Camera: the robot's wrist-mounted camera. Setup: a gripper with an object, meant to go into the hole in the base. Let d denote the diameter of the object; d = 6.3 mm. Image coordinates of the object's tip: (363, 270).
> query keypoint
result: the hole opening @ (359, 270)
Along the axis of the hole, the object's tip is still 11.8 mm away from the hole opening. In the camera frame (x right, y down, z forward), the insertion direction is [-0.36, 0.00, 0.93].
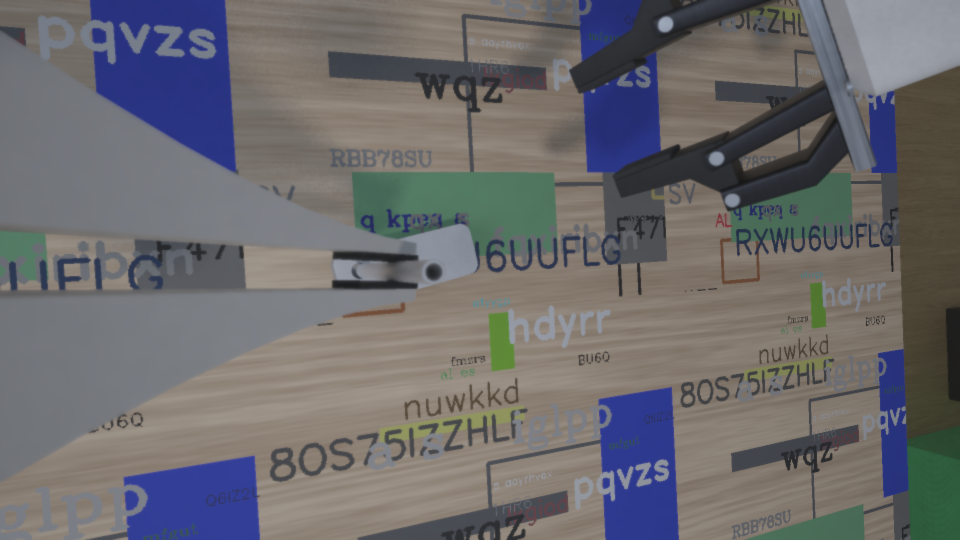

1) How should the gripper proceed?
It's lined up and straight, so guide it straight in.
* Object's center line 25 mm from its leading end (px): (374, 271)
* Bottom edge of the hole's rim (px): (359, 278)
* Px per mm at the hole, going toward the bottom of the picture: 2.2
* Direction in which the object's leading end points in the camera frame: [-0.36, 0.00, 0.93]
